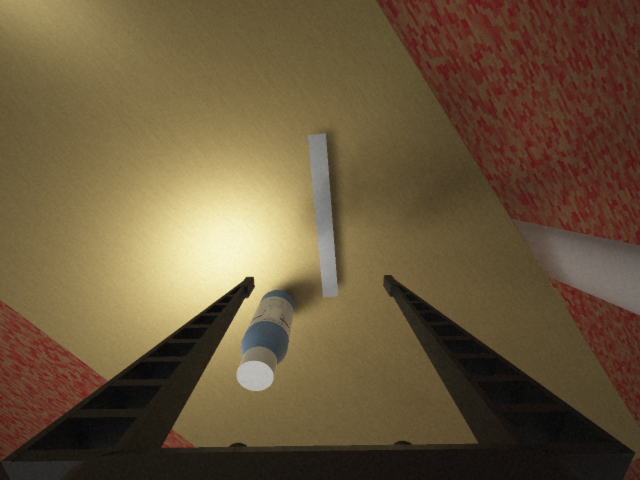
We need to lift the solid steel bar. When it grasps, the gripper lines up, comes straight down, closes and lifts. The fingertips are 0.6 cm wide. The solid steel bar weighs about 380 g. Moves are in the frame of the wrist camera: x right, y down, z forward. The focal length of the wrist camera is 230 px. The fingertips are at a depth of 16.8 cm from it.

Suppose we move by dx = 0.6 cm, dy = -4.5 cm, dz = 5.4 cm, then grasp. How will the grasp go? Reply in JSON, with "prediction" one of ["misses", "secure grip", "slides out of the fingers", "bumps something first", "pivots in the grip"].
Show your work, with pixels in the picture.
Open fingertips: [276, 224] and [373, 223]
Their height above the table: 2.2 cm
Way in: clear.
Between the pads: nothing. They close 0.3 cm short of it.
Answer: {"prediction": "misses"}

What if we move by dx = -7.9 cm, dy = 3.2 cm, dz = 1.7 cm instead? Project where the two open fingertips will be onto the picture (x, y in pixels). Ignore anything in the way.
[162, 317] and [279, 316]

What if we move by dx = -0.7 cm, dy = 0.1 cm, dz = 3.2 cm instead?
[256, 276] and [364, 275]

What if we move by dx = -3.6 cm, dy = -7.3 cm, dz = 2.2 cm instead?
[219, 188] and [332, 187]

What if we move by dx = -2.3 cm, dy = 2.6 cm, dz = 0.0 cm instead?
[223, 318] and [352, 316]

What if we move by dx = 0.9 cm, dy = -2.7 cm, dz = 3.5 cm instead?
[276, 243] and [382, 242]

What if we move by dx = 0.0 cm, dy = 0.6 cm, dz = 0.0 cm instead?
[254, 289] and [383, 288]

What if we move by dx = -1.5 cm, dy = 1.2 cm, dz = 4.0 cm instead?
[250, 287] and [354, 286]

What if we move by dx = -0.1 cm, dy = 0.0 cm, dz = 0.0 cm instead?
[253, 281] and [381, 280]
